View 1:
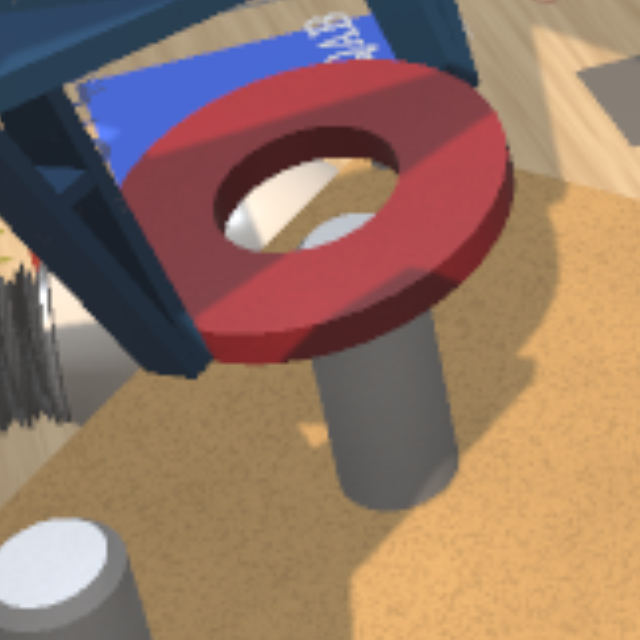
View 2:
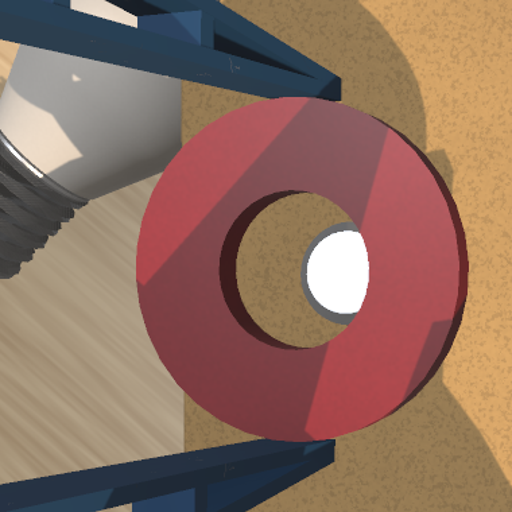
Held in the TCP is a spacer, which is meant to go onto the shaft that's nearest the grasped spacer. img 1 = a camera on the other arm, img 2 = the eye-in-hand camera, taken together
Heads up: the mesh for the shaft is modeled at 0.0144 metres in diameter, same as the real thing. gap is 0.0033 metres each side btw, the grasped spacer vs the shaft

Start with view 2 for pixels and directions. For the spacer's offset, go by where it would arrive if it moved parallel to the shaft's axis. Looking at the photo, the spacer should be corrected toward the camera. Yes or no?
Yes
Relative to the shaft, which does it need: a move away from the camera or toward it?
toward
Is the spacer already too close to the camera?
No
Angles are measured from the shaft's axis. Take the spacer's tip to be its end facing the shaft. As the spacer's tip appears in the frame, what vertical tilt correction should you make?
Tip tilted down
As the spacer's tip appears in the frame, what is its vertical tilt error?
Tip tilted up
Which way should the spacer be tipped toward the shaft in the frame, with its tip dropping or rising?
dropping
